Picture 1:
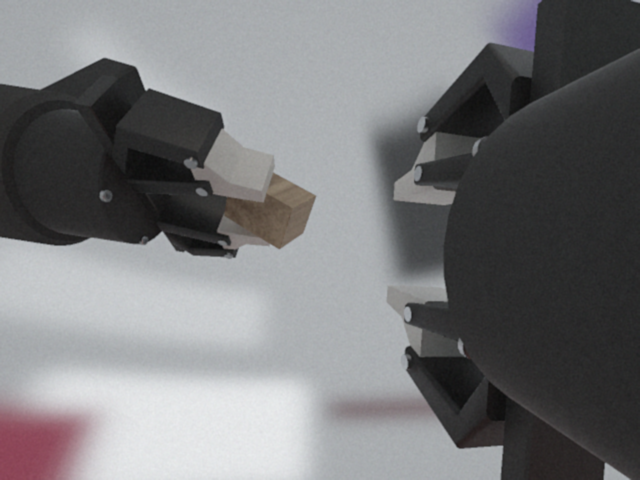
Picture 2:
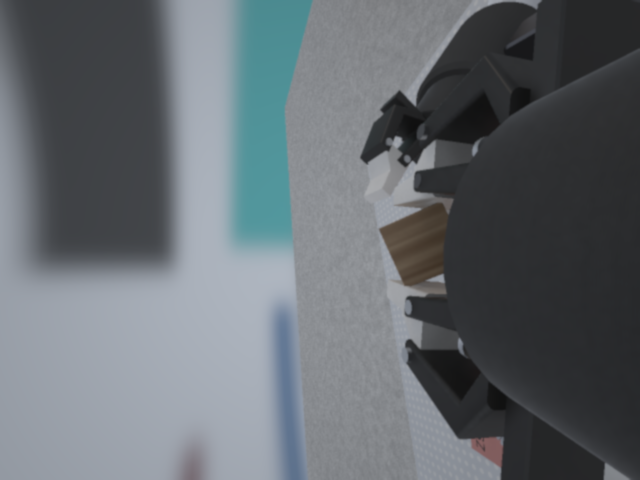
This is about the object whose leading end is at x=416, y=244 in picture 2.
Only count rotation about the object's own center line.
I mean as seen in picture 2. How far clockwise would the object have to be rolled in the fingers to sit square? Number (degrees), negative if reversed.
28
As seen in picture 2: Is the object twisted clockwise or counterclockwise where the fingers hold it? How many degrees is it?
28° counterclockwise
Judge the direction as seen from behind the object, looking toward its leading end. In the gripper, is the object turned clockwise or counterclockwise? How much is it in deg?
28° counterclockwise
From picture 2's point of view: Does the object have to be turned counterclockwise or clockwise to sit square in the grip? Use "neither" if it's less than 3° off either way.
clockwise
